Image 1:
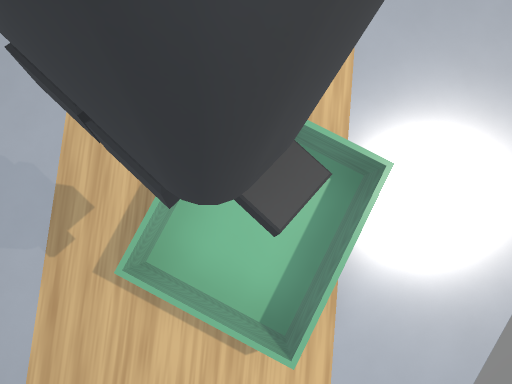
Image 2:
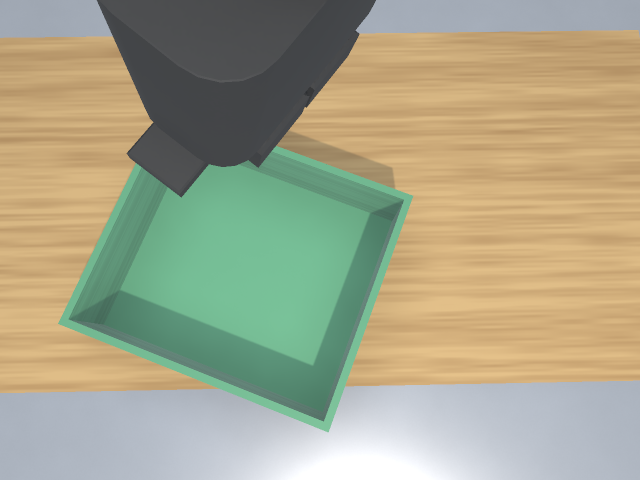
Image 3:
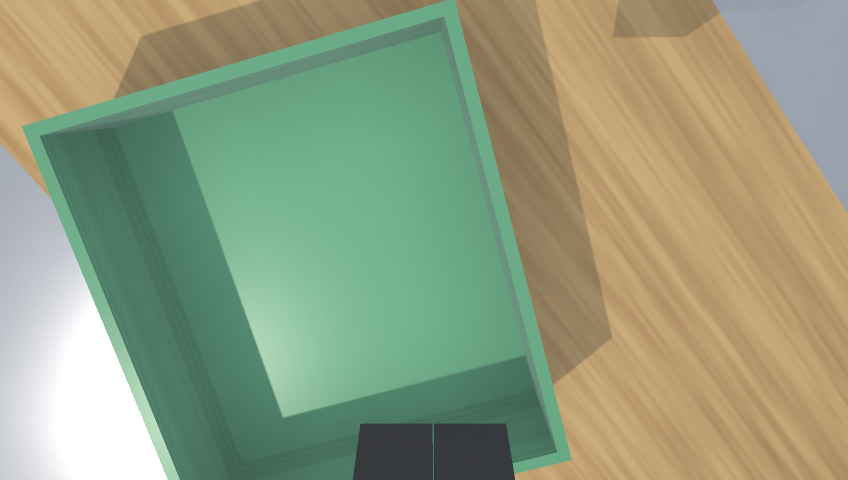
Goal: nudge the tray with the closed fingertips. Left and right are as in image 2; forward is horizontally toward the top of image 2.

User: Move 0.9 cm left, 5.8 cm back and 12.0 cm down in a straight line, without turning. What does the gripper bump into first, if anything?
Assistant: Nothing
